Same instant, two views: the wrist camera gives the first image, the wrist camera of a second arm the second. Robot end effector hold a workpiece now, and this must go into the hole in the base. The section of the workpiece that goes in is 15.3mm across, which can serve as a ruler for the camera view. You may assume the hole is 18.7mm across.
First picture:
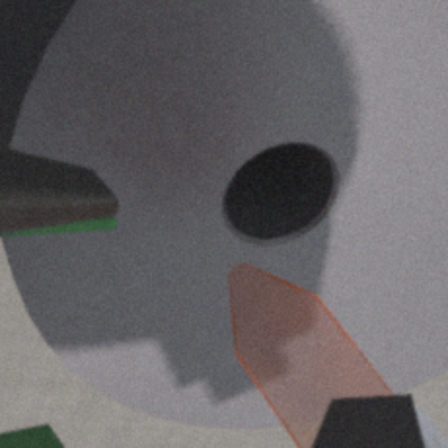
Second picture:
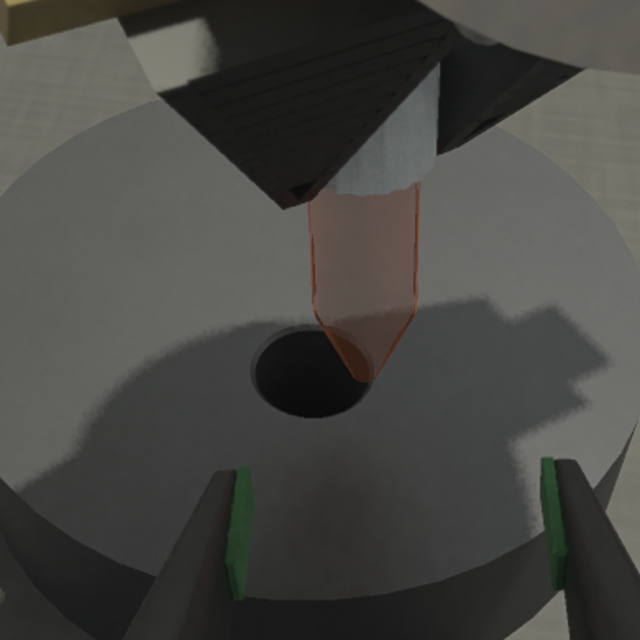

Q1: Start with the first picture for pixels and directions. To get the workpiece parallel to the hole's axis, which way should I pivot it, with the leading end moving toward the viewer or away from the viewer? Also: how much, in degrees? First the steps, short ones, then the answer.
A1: If it were straight, the workpiece would be seen about 47° from end-on
It's seen about 49° from end-on
Its tail end leans 49 - 47 = 2° away from the viewer, so its leading end points toward the viewer
Answer: away, 2 degrees
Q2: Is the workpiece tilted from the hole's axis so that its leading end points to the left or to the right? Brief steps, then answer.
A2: Leading end at (239, 272)
20 mm back along its center line: (300, 358)
If it were straight, that would be at (284, 364)
The difference has a component of 16.9 px to the right
At about 6.84 px/mm, that's 16.9 / 6.84 = 2.5 mm
Its tail end leans asin(2.5 / 20) = 7° that way, so its leading end points to the left
Answer: left
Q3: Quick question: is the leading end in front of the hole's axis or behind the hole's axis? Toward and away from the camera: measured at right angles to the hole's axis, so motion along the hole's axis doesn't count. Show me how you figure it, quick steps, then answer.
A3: The first picture: leading end at (239, 272), hole at (282, 196)
The second picture: leading end at (365, 373), hole at (312, 369)
Let g be the gap along the axis, d the offset away from the first picture's camera, and s the offset to the right in the first picture
s ≈ -11.7 mm
In the first picture it looks 6.6 mm out along the axis: 0.69 g + 0.72 d + 0.04 s = 6.6
In the second picture it looks 8.1 mm across the axis (right is positive): 0.77 d - 0.64 s = 8.1
Solving: g = 9.4 mm, d = 0.8 mm
Answer: behind
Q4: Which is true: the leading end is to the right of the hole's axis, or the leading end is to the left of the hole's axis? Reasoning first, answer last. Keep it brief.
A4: Leading end at (239, 272), hole at (282, 196)
Gap along the axis ≈ 9.4 mm
Pushed straight in, it lands at (219, 234)
Its miss has a component of 72.4 px to the left
Scale that way ≈ 6.19 px/mm
Offset = 72.4 / 6.19 = 11.7 mm
Answer: left
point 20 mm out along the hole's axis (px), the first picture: (329, 279)
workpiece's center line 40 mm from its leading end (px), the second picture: (363, 151)
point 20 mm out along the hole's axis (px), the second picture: (314, 284)
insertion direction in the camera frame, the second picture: [-0.08, 0.63, 0.77]
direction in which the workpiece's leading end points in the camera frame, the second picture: [-0.02, 0.72, 0.70]
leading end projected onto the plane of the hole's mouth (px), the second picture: (362, 411)
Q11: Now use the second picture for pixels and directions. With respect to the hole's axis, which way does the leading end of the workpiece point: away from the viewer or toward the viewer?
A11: toward
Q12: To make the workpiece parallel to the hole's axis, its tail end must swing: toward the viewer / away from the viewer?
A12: toward
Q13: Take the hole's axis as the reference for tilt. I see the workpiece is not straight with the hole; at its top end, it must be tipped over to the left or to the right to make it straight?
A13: It must be tipped to the right.
